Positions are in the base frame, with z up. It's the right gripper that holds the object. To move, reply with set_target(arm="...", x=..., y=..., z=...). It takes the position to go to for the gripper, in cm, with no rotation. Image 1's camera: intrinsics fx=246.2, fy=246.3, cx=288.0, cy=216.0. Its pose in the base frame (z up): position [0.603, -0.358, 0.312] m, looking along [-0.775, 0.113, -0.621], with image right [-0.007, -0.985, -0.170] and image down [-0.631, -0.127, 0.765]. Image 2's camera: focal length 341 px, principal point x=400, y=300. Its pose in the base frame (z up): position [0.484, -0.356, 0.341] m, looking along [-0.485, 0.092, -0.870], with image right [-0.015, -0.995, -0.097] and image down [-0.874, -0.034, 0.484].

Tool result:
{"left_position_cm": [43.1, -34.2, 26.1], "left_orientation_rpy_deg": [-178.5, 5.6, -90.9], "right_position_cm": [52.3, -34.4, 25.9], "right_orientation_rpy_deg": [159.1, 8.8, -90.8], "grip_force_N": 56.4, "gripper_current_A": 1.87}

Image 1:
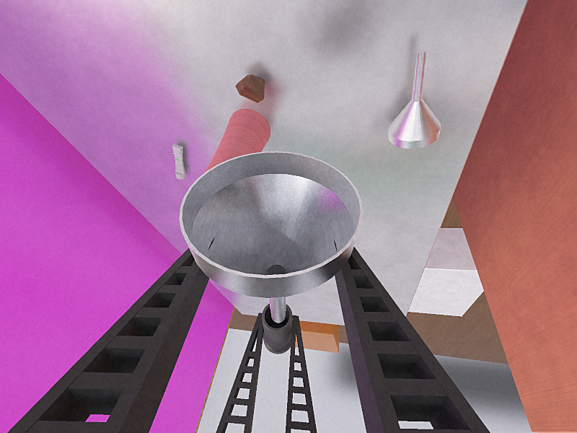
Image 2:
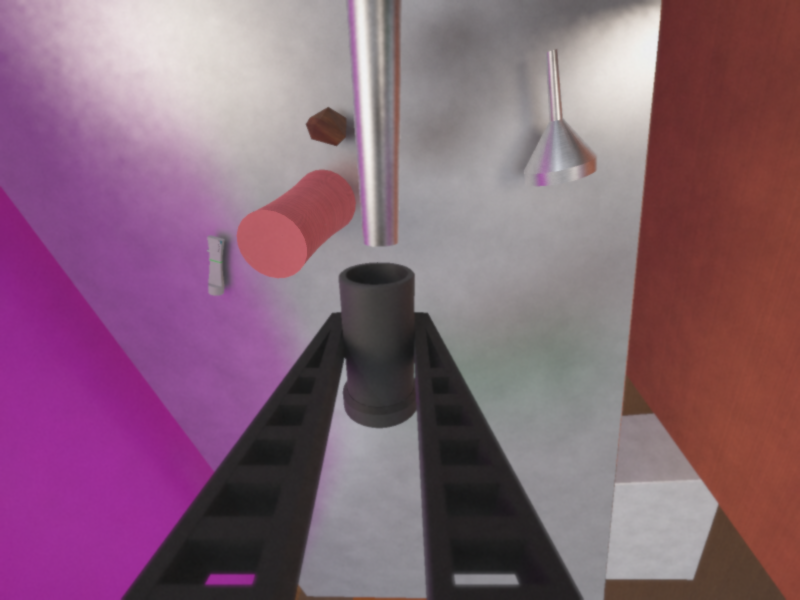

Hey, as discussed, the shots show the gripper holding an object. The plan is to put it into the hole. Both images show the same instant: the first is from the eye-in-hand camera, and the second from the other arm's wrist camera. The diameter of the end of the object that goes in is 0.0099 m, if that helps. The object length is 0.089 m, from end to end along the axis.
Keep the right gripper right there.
set_target(arm="right", x=52.3, y=-34.4, z=25.9)

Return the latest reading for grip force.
56.4 N
